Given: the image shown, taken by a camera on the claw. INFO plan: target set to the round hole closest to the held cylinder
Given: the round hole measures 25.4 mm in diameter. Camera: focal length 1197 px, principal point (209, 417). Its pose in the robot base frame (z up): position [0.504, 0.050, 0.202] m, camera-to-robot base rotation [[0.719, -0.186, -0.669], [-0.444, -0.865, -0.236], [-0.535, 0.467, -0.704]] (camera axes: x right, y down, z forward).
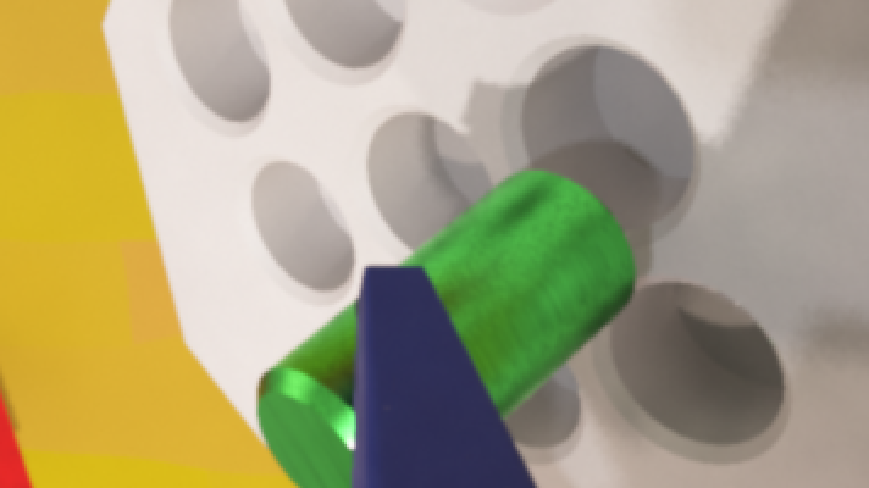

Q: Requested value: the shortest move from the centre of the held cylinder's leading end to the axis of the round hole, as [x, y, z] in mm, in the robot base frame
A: [2.5, 9.1, 0.8]

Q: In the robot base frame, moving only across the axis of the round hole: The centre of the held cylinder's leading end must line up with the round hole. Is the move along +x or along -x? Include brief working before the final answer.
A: Move down in the image ≈ -7.9 mm, along [0.28, -0.96, 0.09]
Move farther from the camera ≈ -5.2 mm, along [-0.91, -0.30, -0.29]
x: -7.9 × 0.28 + -5.2 × -0.91 = 2.5 mm
=> +x

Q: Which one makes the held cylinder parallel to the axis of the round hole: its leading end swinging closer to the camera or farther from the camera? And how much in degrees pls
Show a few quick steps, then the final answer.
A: If it were straight, the held cylinder would be seen about 44° from end-on
It's seen about 50° from end-on
Its rear end leans 50 - 44 = 6° farther from the camera, so its leading end points closer to the camera
=> Farther, 6°

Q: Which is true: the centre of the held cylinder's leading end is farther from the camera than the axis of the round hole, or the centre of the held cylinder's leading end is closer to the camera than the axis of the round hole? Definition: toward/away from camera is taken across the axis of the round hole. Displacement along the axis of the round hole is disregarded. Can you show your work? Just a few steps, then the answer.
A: Leading end at (567, 240), round hole at (594, 146)
Gap along the axis ≈ 8.1 mm
Pushed straight in, it lands at (603, 213)
Its miss has a component of 31.6 px farther from the camera
Scale that way ≈ 6.12 px/mm
Offset = 31.6 / 6.12 = 5.2 mm
=> Farther

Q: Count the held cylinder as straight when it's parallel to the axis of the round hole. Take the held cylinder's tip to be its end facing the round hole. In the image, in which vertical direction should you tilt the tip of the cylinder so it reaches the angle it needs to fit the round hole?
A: Down

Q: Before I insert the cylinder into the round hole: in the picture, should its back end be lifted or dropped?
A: Lifted

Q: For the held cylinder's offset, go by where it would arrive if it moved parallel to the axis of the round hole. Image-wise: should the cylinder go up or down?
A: Up

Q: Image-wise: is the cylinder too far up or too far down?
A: Too far down

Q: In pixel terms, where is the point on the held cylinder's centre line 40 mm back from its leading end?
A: (359, 420)

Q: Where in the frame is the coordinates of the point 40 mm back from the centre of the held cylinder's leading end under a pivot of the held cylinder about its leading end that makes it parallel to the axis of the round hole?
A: (361, 391)
